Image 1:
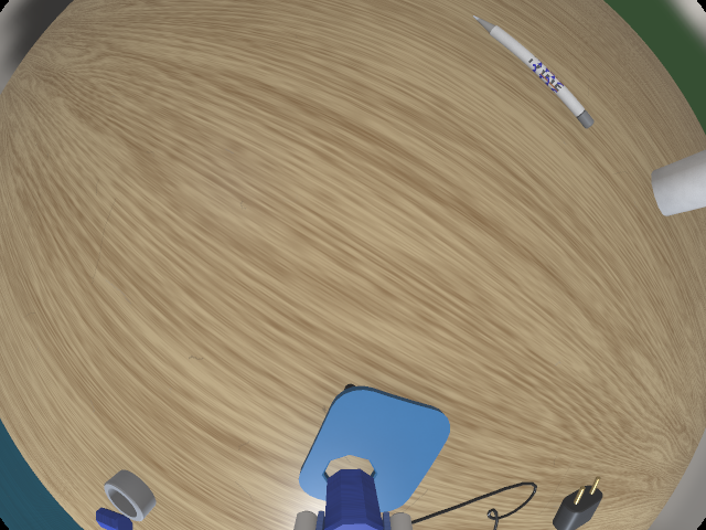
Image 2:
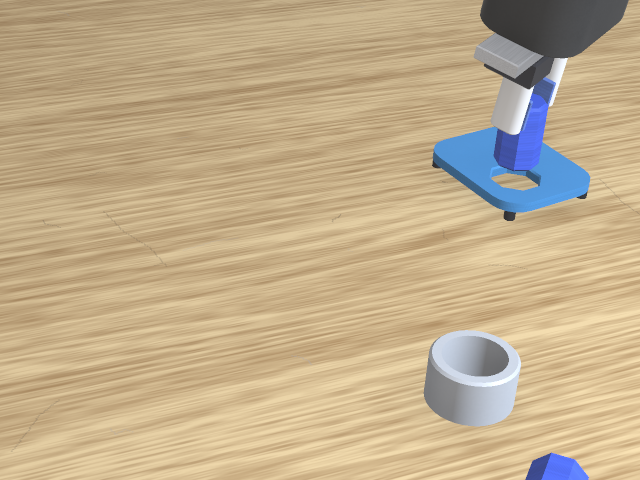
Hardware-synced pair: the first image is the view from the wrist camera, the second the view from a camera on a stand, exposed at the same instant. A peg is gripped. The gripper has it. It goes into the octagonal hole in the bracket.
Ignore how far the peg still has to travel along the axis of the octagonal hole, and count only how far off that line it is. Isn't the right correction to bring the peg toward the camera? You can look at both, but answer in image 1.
No

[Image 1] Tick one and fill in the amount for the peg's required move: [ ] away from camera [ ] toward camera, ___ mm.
Away from camera, 1.0 mm

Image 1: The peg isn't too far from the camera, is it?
No, it isn't.
